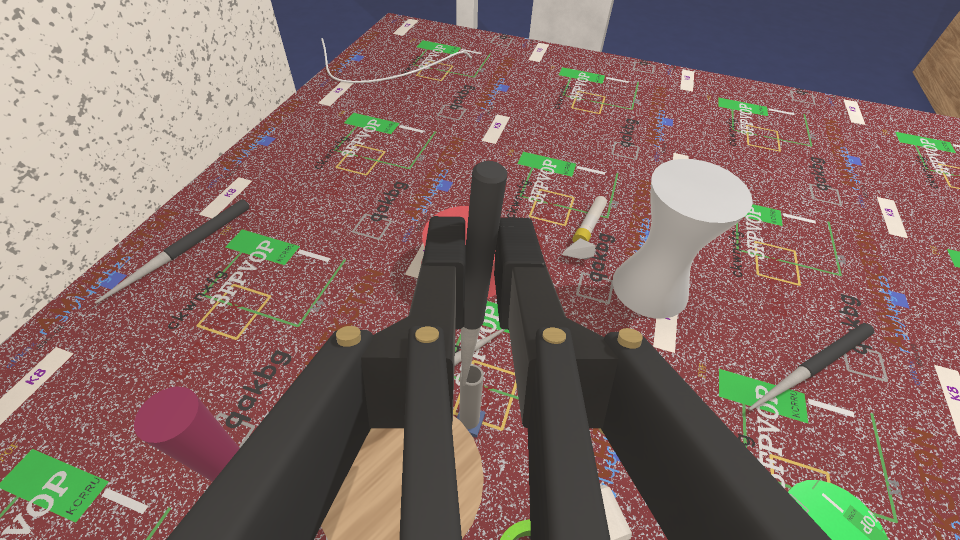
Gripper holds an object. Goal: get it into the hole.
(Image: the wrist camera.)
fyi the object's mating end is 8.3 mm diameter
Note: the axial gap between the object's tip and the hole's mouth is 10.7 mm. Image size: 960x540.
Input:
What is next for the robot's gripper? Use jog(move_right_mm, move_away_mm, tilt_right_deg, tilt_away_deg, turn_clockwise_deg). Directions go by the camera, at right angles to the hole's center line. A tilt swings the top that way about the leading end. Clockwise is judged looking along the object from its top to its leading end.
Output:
jog(3.9, 10.9, -3, 0, 0)
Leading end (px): (463, 384)
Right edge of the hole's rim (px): (481, 374)
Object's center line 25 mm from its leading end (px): (466, 357)
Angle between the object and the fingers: 70°
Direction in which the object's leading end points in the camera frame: [-0.08, 0.64, 0.76]
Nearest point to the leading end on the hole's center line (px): (472, 364)
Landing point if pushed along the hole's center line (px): (463, 394)
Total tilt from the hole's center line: 3°
